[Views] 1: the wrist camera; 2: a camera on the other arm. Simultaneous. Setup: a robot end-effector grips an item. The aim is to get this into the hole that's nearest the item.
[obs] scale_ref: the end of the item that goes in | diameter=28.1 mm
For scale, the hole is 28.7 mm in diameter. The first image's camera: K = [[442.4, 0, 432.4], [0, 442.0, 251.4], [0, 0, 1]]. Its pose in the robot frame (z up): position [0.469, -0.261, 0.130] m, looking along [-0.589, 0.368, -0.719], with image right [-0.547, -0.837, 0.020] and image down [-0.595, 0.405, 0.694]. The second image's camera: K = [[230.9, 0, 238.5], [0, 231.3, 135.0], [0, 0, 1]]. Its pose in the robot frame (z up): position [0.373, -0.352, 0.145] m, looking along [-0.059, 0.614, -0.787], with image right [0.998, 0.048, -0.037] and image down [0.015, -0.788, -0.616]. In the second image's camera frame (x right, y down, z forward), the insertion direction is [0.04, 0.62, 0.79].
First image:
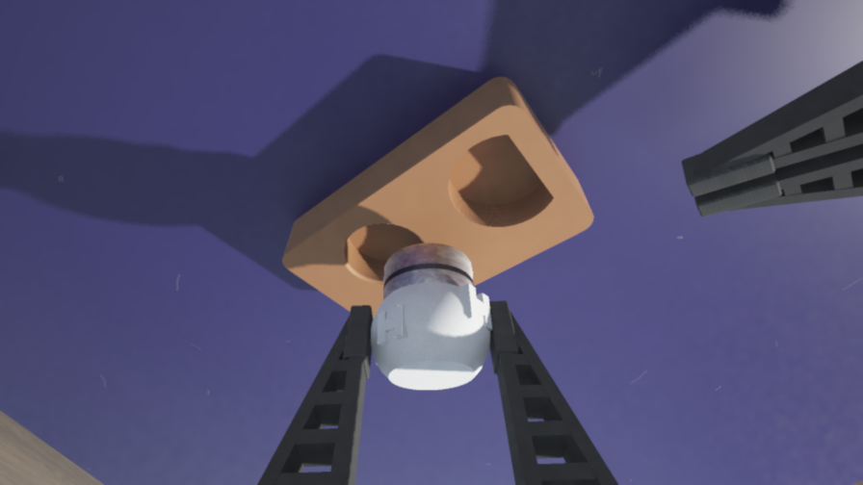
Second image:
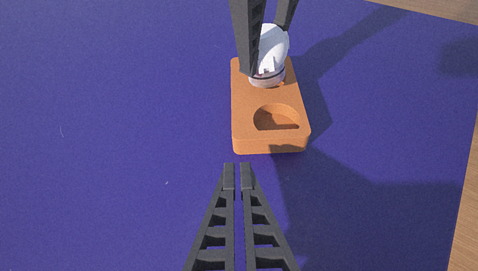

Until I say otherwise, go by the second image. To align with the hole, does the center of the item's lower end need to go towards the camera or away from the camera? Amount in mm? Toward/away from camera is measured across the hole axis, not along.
Away, 16.2 mm

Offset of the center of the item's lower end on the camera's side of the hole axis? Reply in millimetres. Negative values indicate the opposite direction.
16.2

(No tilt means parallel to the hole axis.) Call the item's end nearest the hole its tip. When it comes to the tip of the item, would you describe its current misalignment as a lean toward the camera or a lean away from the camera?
Toward

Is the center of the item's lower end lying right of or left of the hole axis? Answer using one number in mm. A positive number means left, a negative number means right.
1.7

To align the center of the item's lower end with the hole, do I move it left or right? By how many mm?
Right, 1.7 mm

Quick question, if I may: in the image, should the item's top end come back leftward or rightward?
It should come back 11° rightward.

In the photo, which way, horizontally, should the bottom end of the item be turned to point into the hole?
Left
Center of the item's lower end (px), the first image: (427, 267)
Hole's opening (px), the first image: (385, 256)
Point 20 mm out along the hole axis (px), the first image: (381, 299)
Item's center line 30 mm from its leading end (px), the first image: (431, 355)
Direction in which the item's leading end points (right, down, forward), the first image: [-0.04, -0.82, 0.57]
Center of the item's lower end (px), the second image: (267, 77)
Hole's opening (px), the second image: (269, 76)
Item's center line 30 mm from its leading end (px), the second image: (261, 40)
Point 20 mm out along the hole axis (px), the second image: (270, 56)
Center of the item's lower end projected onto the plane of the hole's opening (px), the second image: (266, 89)
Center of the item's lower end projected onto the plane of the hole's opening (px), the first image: (427, 242)
